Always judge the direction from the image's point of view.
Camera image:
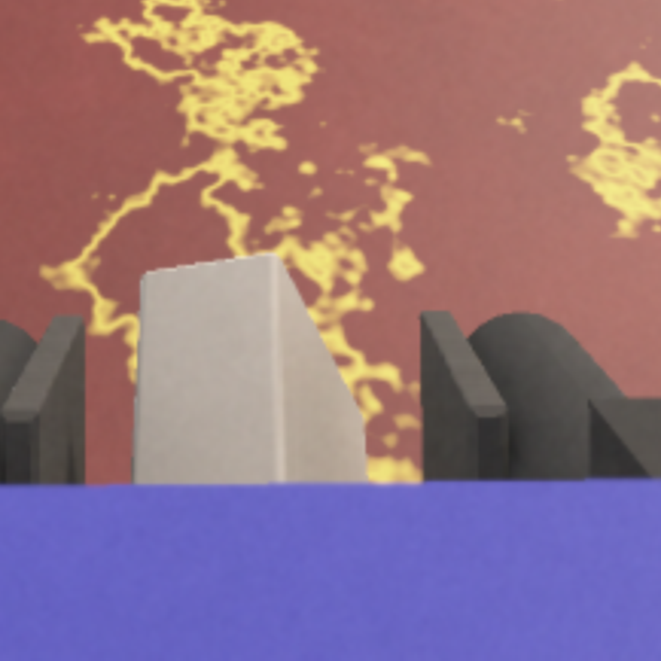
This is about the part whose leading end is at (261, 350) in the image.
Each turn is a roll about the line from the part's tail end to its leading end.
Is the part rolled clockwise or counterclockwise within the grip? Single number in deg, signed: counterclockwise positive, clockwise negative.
15
